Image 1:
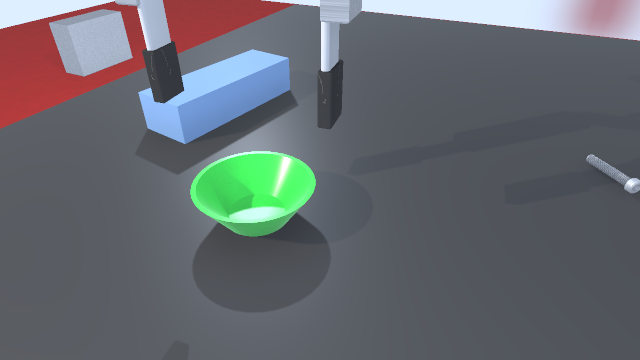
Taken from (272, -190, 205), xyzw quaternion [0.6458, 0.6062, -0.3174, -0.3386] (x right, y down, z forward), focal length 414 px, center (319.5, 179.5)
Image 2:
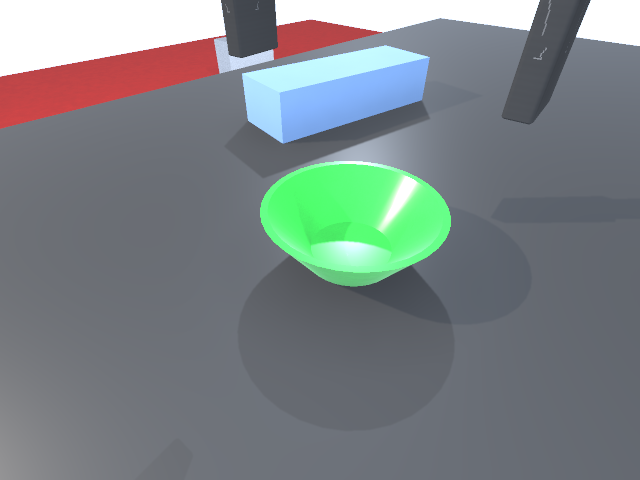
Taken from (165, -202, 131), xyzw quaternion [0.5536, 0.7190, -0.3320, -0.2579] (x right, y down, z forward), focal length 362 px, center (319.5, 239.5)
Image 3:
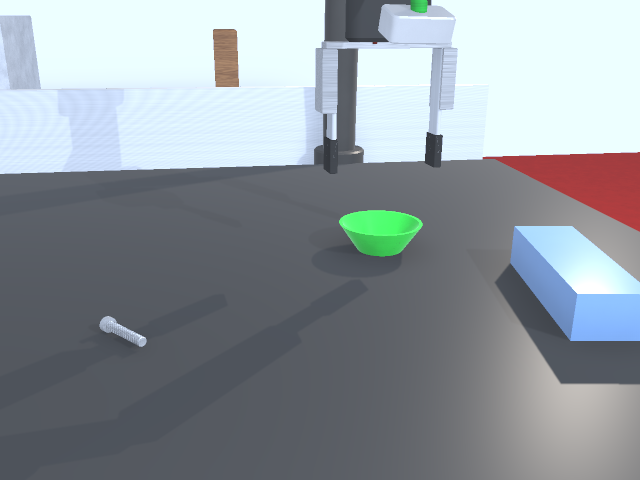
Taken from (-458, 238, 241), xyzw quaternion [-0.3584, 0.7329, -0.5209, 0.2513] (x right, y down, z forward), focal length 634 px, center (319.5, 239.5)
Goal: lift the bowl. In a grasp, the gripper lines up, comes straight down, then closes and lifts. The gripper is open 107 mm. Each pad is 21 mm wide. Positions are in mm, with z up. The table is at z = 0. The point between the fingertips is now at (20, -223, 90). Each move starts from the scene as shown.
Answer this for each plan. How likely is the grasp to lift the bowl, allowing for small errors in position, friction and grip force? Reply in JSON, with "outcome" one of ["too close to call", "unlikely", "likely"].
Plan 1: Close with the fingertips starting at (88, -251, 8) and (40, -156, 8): {"outcome": "unlikely"}
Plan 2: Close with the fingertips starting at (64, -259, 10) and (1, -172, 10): {"outcome": "likely"}
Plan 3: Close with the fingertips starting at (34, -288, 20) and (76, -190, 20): {"outcome": "too close to call"}
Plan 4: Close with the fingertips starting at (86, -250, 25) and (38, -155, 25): {"outcome": "unlikely"}
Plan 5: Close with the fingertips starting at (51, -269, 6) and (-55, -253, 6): {"outcome": "unlikely"}
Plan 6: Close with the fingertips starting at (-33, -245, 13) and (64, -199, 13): {"outcome": "likely"}
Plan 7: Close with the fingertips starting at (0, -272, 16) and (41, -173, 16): {"outcome": "likely"}
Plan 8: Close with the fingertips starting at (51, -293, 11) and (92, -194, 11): {"outcome": "unlikely"}
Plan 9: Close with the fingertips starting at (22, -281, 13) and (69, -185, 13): {"outcome": "likely"}
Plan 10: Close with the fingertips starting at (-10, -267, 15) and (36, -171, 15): {"outcome": "likely"}
